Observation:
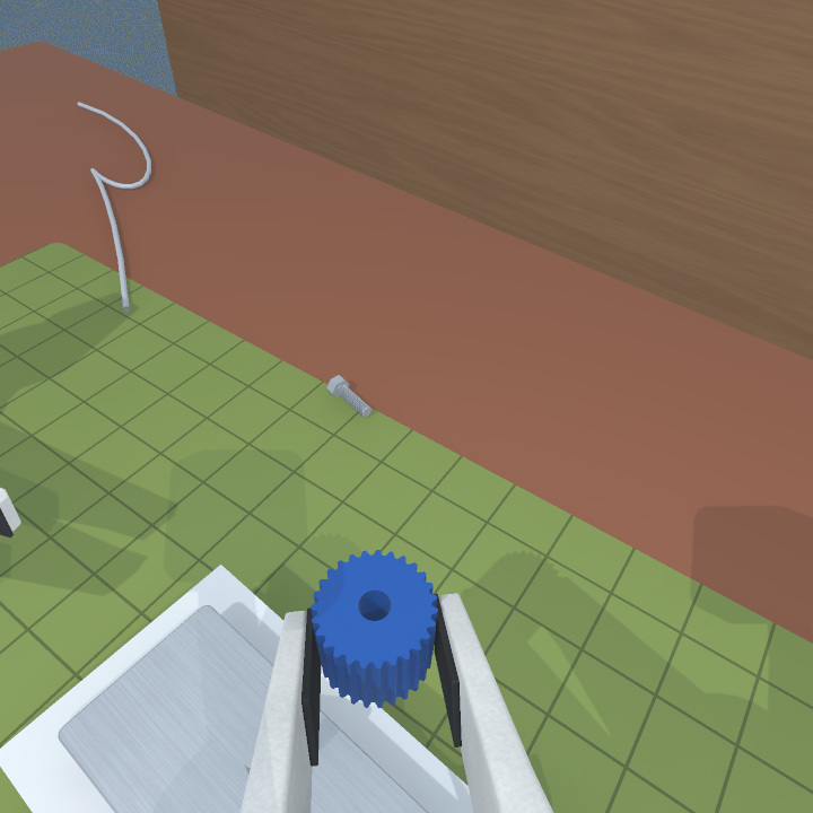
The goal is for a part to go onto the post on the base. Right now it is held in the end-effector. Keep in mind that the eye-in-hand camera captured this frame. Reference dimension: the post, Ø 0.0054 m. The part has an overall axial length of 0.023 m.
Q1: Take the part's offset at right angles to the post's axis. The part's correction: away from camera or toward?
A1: Toward the camera.
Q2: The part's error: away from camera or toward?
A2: Away from the camera.
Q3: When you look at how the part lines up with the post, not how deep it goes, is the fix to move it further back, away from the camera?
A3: No
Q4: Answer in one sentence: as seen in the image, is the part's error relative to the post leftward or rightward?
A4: Its error is rightward.
